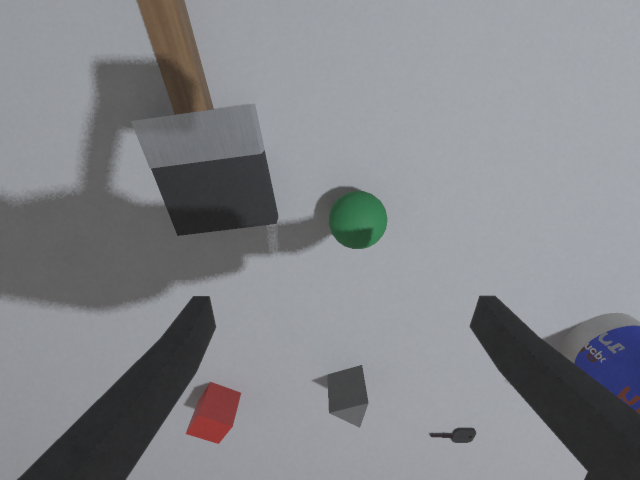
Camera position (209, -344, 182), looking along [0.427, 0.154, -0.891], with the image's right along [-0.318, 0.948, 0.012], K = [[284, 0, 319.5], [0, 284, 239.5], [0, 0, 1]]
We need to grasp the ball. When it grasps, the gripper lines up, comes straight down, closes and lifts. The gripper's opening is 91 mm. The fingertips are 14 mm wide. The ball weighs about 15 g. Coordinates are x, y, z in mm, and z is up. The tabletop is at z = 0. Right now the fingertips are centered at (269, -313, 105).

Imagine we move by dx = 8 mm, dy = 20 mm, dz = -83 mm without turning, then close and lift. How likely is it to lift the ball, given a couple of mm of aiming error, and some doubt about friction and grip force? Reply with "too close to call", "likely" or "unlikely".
too close to call

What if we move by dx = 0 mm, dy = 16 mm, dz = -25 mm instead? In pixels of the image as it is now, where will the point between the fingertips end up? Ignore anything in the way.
(374, 281)

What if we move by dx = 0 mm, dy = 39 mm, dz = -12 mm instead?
(431, 315)

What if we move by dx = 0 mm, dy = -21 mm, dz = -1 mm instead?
(287, 294)

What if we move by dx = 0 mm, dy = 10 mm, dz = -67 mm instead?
(350, 235)

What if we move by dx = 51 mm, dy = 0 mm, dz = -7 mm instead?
(302, 384)

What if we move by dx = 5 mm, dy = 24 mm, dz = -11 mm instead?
(393, 316)

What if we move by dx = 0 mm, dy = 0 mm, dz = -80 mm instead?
(332, 221)

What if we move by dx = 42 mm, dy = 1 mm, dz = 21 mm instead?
(309, 444)
